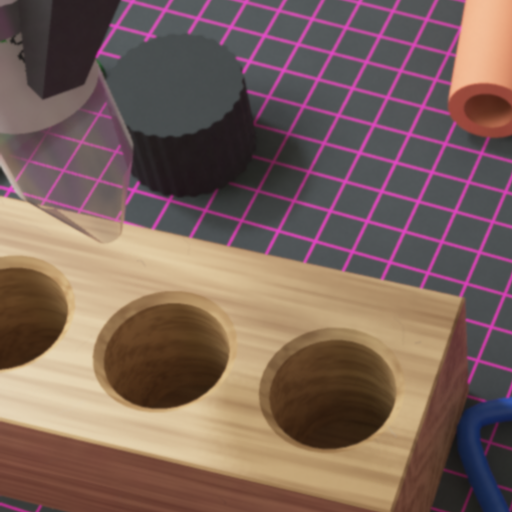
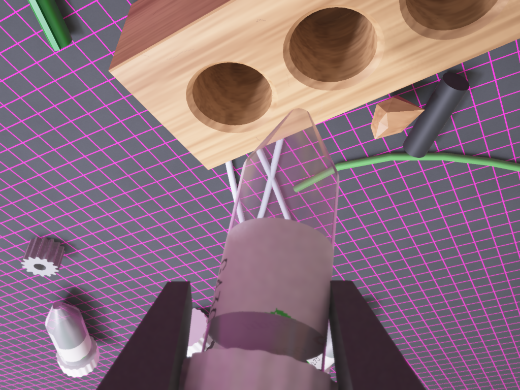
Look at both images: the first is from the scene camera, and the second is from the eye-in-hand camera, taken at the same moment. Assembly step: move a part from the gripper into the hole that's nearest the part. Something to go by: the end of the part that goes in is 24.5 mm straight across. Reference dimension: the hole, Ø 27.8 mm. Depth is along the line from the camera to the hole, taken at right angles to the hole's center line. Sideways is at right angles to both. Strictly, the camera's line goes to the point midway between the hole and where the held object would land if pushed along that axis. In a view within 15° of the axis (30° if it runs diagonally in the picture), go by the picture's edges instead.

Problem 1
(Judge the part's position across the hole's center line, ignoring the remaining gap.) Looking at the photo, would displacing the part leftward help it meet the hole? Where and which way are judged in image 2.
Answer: No
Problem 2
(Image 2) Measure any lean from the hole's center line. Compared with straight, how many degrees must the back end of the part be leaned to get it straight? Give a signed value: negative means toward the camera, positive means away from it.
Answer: -2°
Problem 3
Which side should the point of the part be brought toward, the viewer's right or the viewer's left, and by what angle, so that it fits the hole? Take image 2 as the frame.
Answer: The viewer's left, 7°
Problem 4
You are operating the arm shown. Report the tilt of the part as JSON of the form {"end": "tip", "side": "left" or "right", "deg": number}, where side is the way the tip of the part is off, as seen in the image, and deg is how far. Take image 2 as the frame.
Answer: {"end": "tip", "side": "right", "deg": 7}
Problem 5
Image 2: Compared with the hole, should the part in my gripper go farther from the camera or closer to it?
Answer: It should go farther from the camera.
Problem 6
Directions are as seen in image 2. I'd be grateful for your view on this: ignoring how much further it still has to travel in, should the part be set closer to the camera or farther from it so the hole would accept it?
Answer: farther
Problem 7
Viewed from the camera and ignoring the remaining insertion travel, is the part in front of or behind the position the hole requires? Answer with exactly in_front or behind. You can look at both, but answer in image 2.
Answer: in_front
